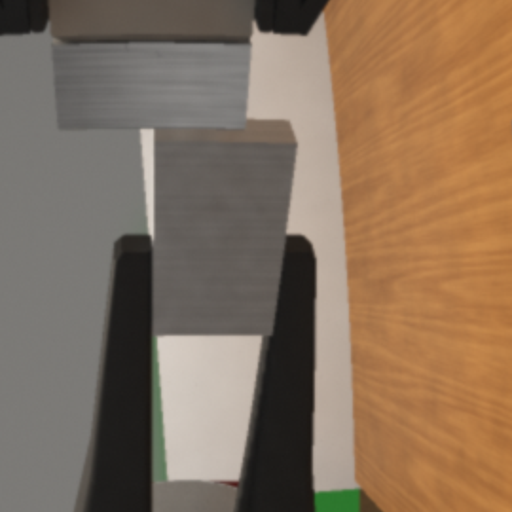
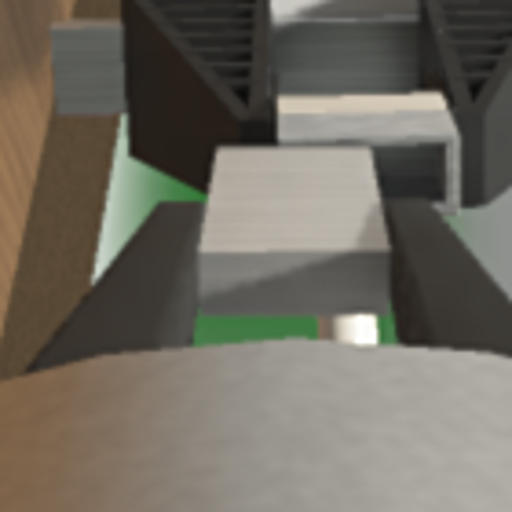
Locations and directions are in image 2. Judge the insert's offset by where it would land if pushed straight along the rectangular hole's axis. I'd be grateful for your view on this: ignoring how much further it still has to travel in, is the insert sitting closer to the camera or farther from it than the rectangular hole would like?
closer
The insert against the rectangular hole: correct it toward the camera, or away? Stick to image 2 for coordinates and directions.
away
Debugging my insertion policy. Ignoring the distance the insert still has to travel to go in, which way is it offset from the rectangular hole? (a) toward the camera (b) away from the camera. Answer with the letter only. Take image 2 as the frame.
a
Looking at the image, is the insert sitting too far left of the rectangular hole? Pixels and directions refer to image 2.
Yes
